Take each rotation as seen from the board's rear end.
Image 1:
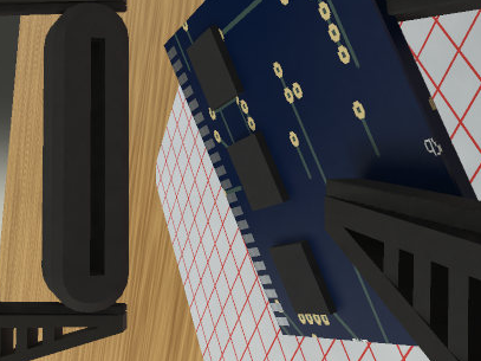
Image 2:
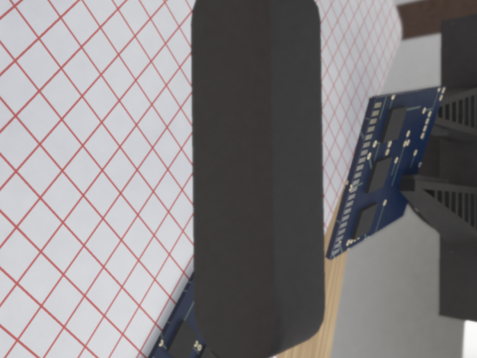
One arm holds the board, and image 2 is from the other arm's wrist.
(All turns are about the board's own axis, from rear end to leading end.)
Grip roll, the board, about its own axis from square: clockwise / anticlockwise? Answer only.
anticlockwise
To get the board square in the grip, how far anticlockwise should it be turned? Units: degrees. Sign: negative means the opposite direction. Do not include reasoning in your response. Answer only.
-20
